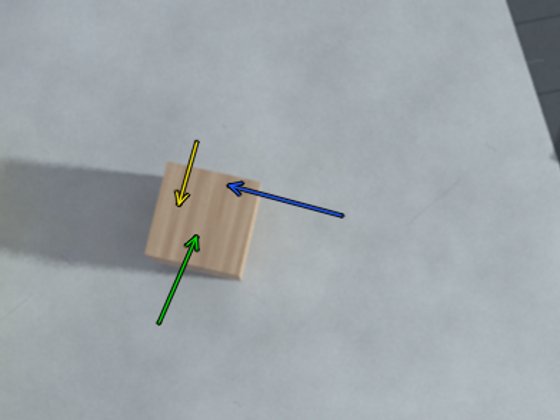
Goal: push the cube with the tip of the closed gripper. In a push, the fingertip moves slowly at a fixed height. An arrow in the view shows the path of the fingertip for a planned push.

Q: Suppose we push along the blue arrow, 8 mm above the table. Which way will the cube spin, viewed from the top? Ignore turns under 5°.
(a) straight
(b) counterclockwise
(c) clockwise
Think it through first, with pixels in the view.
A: The push goes from (342, 215) to (229, 185).
In the view, it goes mostly left.
The center of mass is at (205, 223). Projected to the push's height, it's at (207, 227).
The push's line passes above the center of mass.
Pushing left, above the center of mass, turns it counterclockwise.
Answer: b
